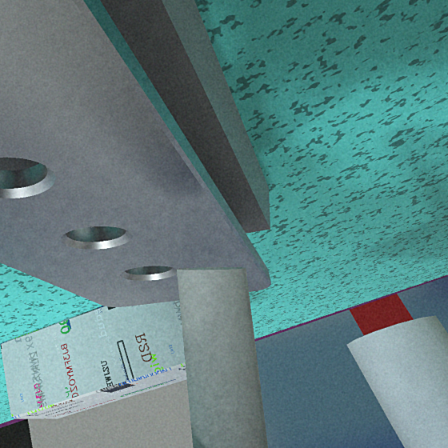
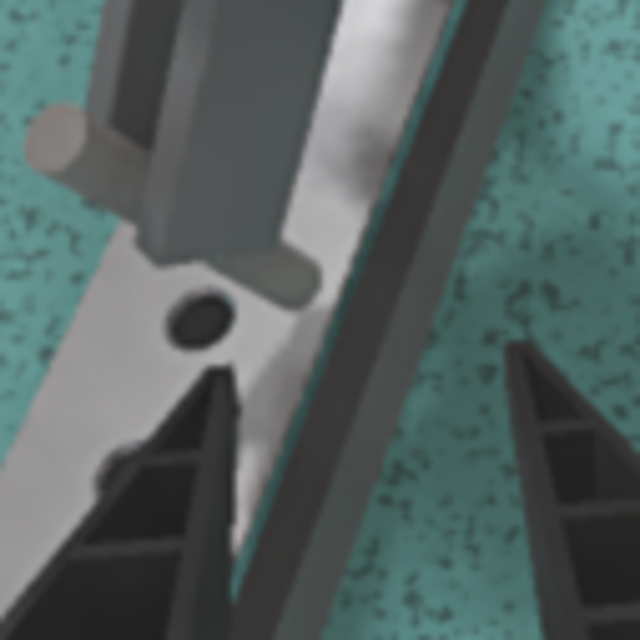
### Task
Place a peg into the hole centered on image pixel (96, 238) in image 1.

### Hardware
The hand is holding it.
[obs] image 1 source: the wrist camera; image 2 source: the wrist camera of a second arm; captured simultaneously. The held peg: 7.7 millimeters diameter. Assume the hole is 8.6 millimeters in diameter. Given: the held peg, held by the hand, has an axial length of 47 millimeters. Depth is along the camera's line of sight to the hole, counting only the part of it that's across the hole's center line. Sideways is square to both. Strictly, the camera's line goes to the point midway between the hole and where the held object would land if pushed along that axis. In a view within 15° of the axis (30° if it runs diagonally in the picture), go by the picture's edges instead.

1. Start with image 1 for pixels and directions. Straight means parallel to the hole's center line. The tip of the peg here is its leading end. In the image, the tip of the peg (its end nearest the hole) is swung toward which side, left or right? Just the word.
right
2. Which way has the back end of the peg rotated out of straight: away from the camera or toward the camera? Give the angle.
Away from the camera, 16°
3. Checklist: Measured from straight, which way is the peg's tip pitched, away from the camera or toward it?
The tip is pitched 16° toward the camera.
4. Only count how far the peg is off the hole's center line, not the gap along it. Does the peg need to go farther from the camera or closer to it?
Farther from the camera, by 8 mm.
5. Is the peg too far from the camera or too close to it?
Too close to the camera, by 8 mm.
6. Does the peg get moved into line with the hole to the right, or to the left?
left
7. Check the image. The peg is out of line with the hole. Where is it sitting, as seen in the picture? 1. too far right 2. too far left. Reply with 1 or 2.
1
